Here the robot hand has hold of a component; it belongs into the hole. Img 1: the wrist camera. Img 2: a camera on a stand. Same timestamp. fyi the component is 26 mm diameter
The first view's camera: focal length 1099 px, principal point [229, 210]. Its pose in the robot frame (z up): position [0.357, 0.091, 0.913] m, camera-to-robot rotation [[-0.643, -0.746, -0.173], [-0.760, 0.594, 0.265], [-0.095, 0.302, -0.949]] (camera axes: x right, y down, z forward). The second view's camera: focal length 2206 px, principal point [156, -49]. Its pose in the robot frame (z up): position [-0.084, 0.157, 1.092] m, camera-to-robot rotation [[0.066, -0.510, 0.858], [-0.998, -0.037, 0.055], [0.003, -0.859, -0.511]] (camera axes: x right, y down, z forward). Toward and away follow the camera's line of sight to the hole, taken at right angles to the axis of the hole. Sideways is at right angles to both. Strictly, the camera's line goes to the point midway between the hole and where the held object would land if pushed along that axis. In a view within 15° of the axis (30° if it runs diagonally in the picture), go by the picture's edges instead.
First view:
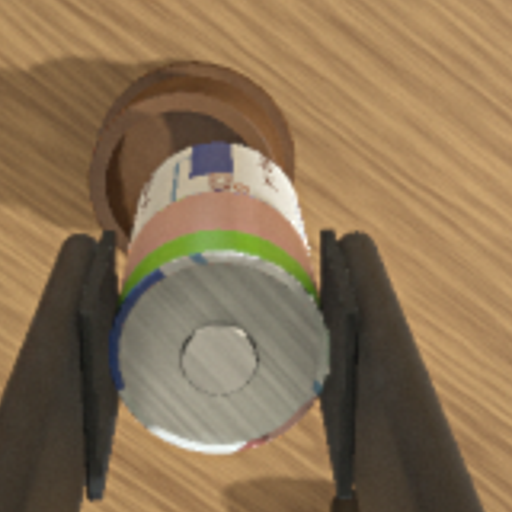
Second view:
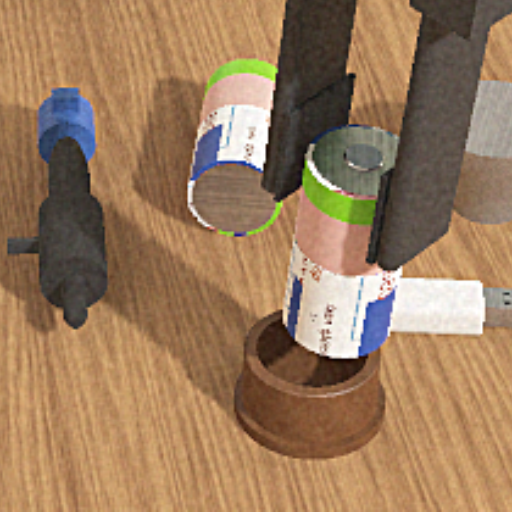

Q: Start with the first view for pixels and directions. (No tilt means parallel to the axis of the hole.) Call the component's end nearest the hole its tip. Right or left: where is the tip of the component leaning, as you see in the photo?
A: left
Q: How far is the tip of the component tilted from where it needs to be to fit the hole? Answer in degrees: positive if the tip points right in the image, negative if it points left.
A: -5.8°
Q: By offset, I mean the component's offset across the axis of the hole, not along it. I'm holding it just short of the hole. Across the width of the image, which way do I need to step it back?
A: To the left.
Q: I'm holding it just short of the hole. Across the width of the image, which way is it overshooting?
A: To the right.
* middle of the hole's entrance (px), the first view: [183, 187]
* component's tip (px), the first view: [218, 220]
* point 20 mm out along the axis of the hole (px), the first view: [165, 224]
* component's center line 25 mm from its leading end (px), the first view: [218, 278]
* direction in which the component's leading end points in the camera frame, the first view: [-0.01, -0.31, 0.95]
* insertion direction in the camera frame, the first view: [0.10, -0.30, 0.95]
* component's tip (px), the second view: [336, 319]
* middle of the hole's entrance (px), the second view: [312, 349]
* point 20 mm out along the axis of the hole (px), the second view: [315, 285]
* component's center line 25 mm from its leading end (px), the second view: [349, 242]
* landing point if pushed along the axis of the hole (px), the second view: [333, 365]
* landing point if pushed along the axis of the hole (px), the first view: [227, 194]
